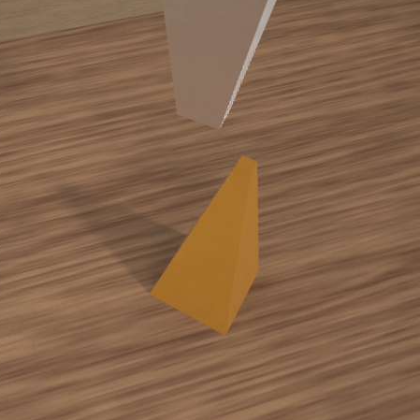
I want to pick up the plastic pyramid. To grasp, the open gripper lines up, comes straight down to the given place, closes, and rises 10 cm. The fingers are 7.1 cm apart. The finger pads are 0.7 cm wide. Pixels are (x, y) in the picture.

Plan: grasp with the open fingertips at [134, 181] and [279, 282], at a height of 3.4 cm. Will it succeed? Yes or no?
Yes
